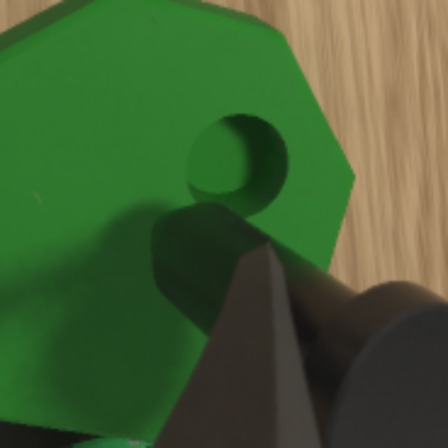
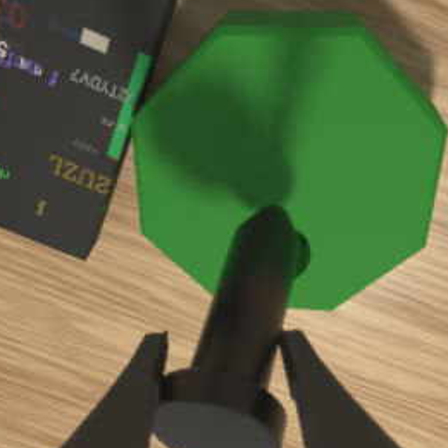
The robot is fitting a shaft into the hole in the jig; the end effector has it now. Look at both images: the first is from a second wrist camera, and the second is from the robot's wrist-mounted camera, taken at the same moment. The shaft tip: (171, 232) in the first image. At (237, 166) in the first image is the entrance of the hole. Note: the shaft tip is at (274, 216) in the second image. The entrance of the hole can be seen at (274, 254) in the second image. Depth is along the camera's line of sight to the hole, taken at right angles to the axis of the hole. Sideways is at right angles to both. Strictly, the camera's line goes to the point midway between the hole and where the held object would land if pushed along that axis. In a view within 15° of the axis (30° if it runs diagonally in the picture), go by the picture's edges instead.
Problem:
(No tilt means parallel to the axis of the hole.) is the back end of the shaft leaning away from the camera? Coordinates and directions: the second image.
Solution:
yes
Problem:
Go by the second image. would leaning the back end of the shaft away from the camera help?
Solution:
no
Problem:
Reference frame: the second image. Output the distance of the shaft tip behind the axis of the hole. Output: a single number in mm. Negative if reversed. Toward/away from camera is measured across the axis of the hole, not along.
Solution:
-15.7
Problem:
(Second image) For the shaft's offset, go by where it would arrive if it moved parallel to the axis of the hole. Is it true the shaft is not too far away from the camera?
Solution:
Yes
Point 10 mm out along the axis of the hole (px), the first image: (250, 185)
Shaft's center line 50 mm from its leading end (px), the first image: (348, 370)
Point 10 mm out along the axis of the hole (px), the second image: (273, 272)
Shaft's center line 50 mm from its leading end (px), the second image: (227, 381)
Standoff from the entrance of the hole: 8.1 mm
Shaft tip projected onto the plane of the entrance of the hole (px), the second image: (275, 202)
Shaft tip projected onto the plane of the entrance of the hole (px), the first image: (164, 214)
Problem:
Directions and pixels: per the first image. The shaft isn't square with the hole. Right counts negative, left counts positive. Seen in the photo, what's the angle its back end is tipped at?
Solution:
-16°
